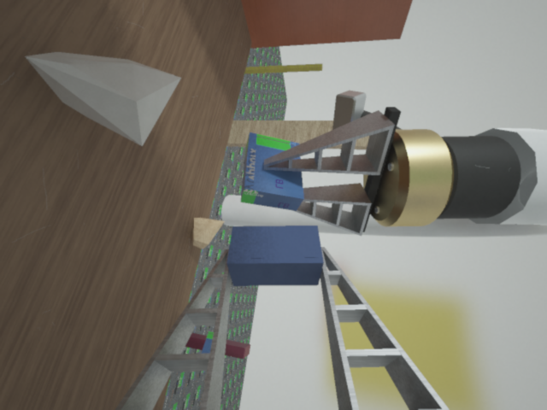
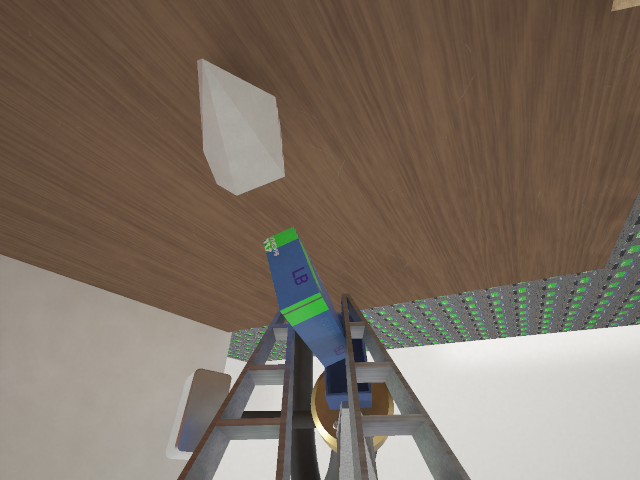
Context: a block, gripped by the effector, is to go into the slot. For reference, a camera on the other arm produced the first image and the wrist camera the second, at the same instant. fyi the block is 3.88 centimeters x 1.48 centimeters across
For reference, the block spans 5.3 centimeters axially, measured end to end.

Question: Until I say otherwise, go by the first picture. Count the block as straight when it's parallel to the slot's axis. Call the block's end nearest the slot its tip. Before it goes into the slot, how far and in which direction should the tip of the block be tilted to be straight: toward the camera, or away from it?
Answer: 10° toward the camera
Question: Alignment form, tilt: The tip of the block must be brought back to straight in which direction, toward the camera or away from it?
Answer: The tip must be brought back 10° toward the camera.
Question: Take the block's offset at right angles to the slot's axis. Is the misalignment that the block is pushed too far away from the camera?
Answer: No
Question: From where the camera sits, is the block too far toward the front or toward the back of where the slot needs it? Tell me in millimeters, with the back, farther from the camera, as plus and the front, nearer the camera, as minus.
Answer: -7.6 mm
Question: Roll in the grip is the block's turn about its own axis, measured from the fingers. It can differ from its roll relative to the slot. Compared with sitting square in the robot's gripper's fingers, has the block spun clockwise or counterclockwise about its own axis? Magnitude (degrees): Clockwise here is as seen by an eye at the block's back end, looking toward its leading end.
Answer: Counterclockwise, 17°
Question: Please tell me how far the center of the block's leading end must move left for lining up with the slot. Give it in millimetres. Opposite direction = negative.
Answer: -2.2
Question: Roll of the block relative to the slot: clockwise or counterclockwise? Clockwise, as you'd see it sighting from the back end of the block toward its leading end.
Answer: Counterclockwise
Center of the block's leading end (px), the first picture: [271, 200]
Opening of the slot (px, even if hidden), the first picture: [275, 238]
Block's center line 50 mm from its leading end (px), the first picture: [272, 147]
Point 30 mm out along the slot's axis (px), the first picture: [275, 202]
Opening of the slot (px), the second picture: [344, 349]
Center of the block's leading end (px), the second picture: [326, 325]
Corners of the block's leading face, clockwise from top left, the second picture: [303, 302], [327, 291], [353, 353], [324, 367]
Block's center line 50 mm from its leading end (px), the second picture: [290, 267]
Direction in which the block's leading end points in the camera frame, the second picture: [0.30, 0.67, 0.68]
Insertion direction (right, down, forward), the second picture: [0.13, 0.70, 0.70]
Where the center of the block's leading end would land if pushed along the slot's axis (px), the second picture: [331, 346]
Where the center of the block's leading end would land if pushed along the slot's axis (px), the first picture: [271, 230]
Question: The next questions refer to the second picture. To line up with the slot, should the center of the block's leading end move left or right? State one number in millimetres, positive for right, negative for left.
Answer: 7.3
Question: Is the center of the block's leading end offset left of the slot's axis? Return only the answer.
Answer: Yes
